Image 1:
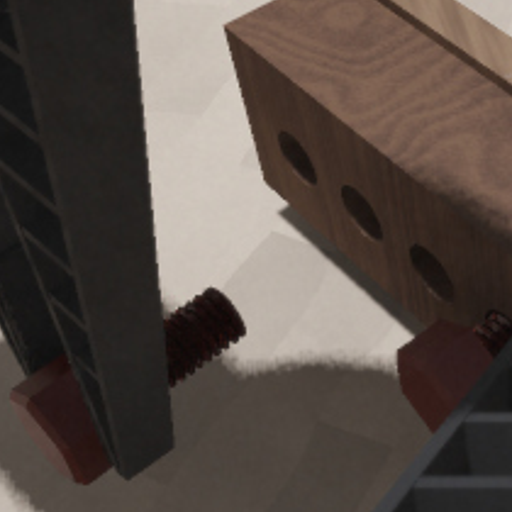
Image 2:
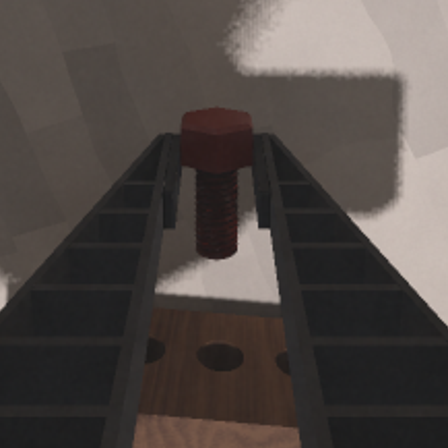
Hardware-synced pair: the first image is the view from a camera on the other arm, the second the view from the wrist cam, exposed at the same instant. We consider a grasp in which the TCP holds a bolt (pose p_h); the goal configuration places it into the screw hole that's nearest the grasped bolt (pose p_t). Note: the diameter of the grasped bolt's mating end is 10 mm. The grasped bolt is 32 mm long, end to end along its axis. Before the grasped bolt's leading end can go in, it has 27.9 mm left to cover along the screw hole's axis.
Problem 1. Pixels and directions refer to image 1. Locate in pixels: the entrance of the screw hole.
(361, 214)

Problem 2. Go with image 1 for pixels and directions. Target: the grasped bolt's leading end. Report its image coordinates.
(227, 311)

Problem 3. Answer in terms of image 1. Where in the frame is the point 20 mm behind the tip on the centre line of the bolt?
(115, 390)

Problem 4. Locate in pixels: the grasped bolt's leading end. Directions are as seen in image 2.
(216, 249)

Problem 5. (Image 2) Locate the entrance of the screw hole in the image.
(220, 355)

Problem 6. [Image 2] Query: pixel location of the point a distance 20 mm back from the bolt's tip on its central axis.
(216, 168)

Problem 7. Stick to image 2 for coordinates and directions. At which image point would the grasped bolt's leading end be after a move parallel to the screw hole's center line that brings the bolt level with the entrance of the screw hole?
(208, 356)

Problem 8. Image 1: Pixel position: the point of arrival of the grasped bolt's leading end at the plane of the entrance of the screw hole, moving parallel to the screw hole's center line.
(371, 219)

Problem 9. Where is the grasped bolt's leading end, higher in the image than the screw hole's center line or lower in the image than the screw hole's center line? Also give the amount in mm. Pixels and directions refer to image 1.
2 mm lower

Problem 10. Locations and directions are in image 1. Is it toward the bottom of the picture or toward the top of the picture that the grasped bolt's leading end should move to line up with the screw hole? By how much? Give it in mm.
2 mm up

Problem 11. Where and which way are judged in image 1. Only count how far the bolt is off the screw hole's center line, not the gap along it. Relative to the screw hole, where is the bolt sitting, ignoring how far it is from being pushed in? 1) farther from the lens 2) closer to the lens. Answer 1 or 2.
2

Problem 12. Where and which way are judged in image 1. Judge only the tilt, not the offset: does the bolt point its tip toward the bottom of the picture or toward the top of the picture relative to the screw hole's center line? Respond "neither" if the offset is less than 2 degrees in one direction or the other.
up

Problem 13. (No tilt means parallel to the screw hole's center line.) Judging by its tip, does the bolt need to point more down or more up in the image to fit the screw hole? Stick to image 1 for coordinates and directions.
down
